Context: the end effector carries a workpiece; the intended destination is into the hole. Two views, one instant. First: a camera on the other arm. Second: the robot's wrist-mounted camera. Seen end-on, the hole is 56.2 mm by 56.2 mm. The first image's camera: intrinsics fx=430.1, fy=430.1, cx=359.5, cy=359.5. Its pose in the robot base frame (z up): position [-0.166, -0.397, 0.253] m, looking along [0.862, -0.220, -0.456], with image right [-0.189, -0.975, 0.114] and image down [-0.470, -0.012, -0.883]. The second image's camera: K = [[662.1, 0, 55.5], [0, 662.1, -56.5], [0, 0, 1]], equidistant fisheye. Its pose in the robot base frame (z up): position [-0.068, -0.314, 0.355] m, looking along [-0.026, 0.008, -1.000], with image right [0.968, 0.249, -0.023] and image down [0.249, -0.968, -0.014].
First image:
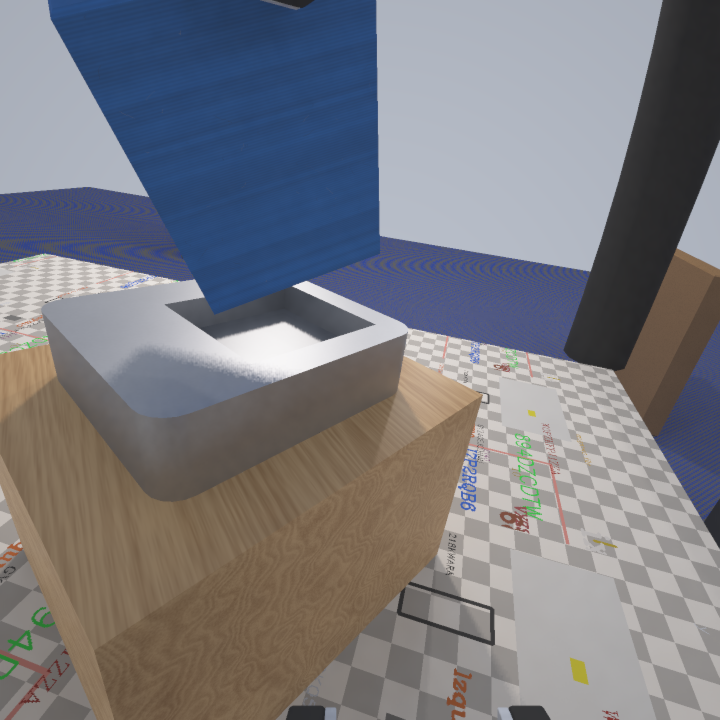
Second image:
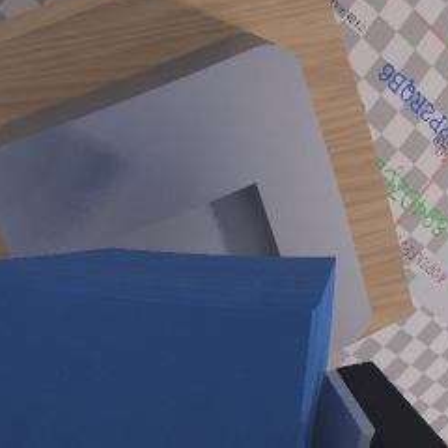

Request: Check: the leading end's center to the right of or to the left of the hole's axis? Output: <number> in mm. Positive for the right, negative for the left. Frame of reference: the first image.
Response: -0.2
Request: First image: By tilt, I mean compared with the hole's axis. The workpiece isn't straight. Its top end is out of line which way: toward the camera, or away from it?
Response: toward
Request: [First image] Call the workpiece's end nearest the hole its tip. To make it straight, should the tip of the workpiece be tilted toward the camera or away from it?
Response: The tip should be tilted 30° toward the camera.
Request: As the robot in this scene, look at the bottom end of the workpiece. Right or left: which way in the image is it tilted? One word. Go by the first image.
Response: right
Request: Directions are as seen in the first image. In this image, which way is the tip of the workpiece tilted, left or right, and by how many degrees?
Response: Right, 14 degrees
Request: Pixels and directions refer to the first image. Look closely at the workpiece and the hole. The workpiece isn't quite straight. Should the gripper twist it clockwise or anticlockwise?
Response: anticlockwise
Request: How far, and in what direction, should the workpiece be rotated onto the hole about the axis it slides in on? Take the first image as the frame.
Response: 21 degrees counterclockwise
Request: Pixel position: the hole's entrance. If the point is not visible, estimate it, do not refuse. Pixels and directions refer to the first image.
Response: (271, 314)
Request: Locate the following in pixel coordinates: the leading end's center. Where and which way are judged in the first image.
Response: (273, 230)
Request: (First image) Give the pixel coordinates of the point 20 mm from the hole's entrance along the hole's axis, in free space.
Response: (273, 262)
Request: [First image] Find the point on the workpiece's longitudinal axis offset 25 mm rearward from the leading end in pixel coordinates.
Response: (254, 165)
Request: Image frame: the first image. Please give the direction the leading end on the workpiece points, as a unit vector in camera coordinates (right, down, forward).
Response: [0.05, 0.52, 0.85]
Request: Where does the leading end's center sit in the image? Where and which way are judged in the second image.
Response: (211, 363)
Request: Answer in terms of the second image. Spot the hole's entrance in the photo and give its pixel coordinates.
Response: (190, 303)
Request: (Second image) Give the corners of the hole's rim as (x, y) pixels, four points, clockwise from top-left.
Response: (59, 257), (256, 182), (305, 336), (128, 403)
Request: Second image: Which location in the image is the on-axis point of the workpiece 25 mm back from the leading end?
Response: (185, 389)
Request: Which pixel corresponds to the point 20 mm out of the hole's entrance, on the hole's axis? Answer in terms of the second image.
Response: (202, 340)
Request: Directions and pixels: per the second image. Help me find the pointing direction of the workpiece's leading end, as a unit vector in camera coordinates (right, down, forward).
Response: [0.42, 0.37, 0.83]
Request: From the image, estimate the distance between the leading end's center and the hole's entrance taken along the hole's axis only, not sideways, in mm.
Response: 31.1
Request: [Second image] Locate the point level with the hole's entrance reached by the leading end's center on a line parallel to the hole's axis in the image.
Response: (190, 302)
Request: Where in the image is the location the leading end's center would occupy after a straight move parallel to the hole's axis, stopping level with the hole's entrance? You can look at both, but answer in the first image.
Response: (271, 314)
